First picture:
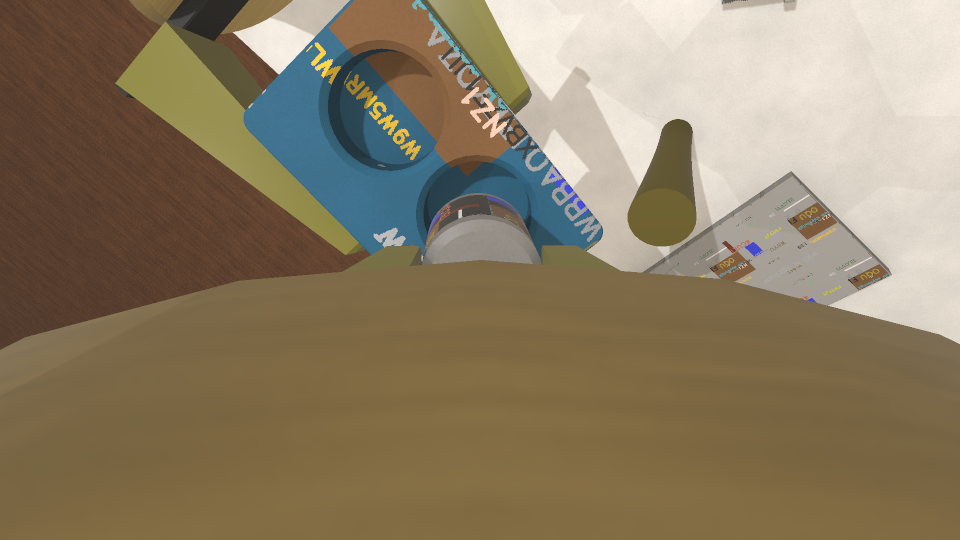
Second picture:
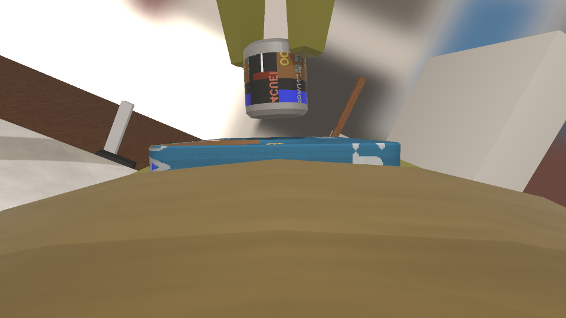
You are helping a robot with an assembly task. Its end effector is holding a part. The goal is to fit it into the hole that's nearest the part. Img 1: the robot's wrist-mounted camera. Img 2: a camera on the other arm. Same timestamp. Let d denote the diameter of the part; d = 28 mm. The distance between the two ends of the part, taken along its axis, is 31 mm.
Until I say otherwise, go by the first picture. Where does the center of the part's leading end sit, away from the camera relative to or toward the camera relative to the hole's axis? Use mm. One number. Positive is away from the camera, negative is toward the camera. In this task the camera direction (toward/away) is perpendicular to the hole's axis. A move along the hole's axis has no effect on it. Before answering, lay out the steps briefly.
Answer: The first picture: leading end at (477, 240), hole at (477, 217)
The second picture: leading end at (277, 116), hole at (271, 138)
Let g be the gap along the axis, d the offset away from the first picture's camera, and s the offset to the right in the first picture
s ≈ 0.2 mm
In the first picture it looks 6.4 mm out along the axis: 0.25 g + 0.97 d = 6.4
In the second picture it looks 9.8 mm out along the axis: 1.0 g + 0.02 d + 0.01 s = 9.8
Solving: g = 9.7 mm, d = 4.1 mm
Answer: 4.1
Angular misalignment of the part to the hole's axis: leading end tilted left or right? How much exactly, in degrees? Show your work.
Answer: Leading end at (477, 240)
10 mm back along its center line: (478, 251)
If it were straight, that would be at (477, 251)
The difference has a component of 1.6 px right
At about 3.8 px/mm, that's 1.6 / 3.8 = 0.4 mm
Its tail end leans asin(0.4 / 10) = 2° that way, so its leading end points left
Answer: Left, 2°
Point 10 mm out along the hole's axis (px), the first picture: (477, 226)
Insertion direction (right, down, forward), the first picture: [0.00, -0.36, 0.93]
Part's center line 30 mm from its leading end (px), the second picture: (274, 49)
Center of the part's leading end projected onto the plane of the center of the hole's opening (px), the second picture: (277, 138)
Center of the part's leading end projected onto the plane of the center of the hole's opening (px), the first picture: (477, 230)
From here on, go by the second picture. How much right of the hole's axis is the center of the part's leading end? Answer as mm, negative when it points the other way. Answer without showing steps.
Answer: 2.6
